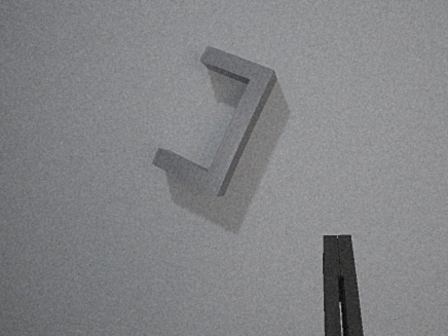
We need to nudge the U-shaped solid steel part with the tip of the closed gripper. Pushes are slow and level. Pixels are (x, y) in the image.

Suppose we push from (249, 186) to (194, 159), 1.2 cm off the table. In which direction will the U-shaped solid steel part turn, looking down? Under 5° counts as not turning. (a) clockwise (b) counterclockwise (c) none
a
